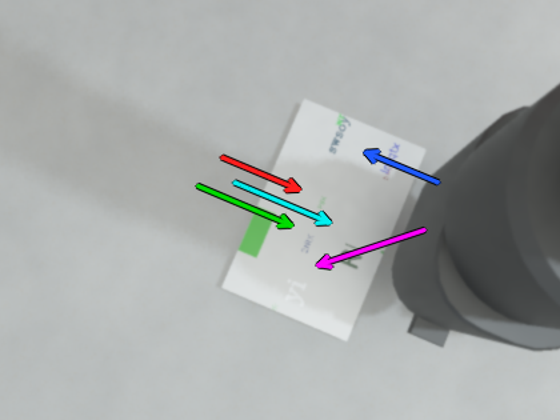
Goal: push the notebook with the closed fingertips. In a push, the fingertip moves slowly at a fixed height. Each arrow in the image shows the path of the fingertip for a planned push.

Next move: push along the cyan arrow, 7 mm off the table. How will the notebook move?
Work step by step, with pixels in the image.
The push goes from (235, 182) to (329, 222).
In the image, it goes mostly right.
The center of mass is at (324, 219).
The push's line passes through the center of mass.
Pushing right, through the center of mass, slides it with almost no turn.
Answer: It slides along with almost no turn.
